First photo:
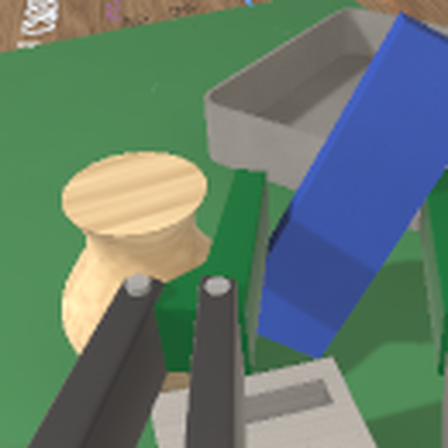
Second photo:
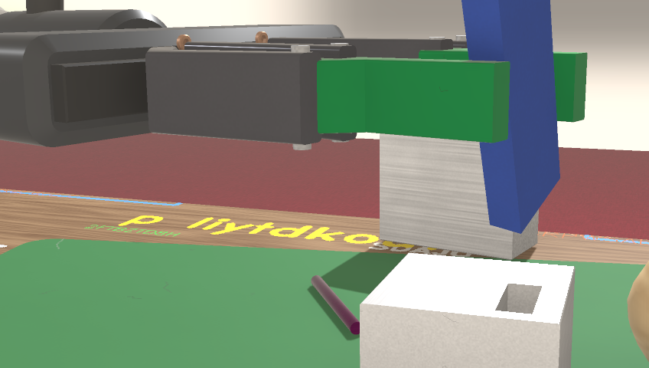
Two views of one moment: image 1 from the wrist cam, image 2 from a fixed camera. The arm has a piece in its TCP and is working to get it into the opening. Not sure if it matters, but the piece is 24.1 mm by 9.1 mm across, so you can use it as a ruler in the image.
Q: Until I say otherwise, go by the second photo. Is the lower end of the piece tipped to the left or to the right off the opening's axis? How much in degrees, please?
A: 5.2° right
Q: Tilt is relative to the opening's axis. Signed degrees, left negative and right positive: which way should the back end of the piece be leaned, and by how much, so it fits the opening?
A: +5.2°
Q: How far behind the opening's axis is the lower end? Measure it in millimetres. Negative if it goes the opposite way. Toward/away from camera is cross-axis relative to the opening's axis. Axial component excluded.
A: 0.5
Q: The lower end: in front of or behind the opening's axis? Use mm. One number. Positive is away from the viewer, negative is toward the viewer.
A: 0.5
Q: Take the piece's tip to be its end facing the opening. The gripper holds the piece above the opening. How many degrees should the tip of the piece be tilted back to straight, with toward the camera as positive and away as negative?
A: +29.2°
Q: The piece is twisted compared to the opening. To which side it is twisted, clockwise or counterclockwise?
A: Clockwise
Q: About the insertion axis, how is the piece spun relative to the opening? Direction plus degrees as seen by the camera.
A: CW 19.3°
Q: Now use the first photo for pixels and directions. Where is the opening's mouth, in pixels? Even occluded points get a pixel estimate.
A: (284, 401)
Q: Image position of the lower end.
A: (275, 330)
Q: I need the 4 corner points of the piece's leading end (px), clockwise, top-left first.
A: (232, 300), (319, 336), (319, 359), (229, 322)
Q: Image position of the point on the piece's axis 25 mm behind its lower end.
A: (323, 254)
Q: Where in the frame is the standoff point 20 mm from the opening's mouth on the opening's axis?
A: (280, 351)
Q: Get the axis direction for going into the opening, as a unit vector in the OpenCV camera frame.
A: [0.00, 0.90, 0.43]
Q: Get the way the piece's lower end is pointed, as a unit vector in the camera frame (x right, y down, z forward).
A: [-0.48, 0.84, 0.25]
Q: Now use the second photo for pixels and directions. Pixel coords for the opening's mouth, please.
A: (519, 297)
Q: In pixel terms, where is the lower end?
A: (525, 201)
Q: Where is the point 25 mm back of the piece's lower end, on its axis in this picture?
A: (518, 126)
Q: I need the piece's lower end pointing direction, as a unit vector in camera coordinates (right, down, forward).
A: [0.21, 0.76, 0.61]
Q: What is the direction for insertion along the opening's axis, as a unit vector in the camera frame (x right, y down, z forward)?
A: [0.01, 0.98, 0.20]
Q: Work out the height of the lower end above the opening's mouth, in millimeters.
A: 27.2
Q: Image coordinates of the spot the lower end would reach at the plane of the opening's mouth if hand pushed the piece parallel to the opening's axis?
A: (522, 297)
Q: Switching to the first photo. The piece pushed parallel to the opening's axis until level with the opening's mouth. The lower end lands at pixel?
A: (281, 400)
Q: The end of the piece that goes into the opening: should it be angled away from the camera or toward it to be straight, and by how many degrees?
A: Away from the camera, 4.8°
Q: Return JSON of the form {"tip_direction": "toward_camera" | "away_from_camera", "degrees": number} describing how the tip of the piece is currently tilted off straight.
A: {"tip_direction": "toward_camera", "degrees": 4.8}
